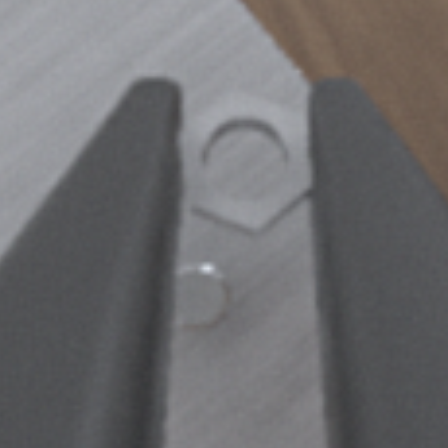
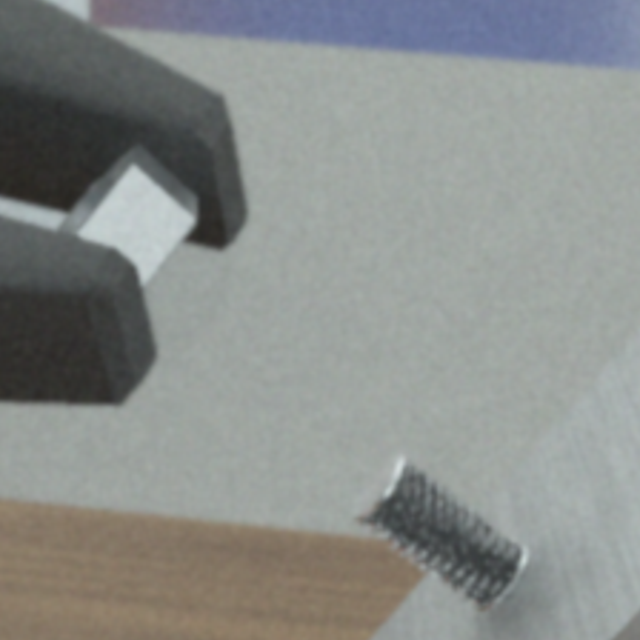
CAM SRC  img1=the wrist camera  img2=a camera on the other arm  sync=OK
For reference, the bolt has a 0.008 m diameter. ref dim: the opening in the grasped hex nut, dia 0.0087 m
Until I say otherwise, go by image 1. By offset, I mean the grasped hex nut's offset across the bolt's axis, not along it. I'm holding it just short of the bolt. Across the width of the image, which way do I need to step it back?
To the left.

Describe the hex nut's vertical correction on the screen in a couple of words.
Move it down

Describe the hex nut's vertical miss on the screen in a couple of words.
Too far up

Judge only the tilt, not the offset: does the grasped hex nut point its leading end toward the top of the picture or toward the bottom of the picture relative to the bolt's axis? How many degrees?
4.8° down

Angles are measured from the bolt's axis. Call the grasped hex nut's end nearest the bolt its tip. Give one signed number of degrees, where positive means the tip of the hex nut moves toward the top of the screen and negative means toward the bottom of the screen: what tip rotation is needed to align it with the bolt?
4.8

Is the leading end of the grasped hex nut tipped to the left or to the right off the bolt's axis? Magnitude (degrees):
1.7° right
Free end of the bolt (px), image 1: (196, 297)
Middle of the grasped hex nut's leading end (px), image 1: (245, 169)
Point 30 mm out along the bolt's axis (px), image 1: (196, 297)
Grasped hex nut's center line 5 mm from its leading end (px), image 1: (245, 161)
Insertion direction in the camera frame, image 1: [-0.03, 0.26, 0.96]
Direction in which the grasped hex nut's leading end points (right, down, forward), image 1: [0.00, 0.34, 0.94]
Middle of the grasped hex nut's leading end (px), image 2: (148, 265)
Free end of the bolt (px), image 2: (375, 486)
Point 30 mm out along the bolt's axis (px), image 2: (113, 291)
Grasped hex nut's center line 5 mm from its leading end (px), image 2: (101, 224)
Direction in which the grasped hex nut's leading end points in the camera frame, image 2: [0.69, 0.59, 0.41]
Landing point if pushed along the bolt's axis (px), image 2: (429, 477)
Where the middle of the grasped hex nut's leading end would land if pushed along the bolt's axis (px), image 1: (238, 189)

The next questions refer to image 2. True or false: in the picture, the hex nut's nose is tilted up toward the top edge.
False

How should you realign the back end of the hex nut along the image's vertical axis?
Tilt it down

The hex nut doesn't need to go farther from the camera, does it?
Yes, it does.

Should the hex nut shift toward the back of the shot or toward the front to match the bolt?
Toward the back
